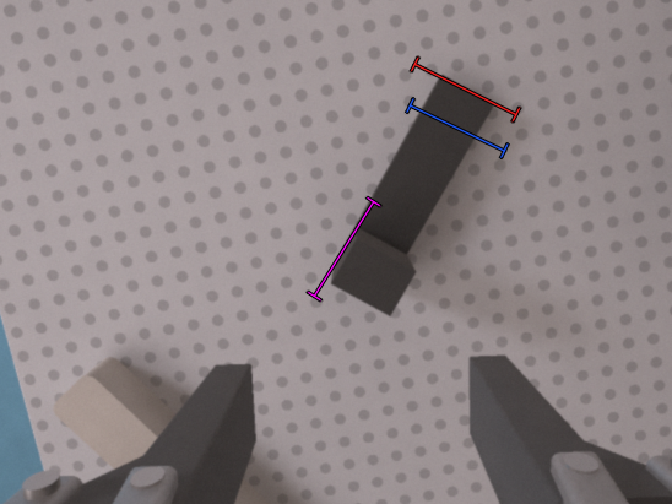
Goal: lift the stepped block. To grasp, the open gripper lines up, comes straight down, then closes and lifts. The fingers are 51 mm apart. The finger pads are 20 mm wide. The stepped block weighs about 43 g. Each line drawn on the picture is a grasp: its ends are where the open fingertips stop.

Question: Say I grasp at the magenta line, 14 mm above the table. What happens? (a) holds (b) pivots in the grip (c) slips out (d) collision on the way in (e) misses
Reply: a
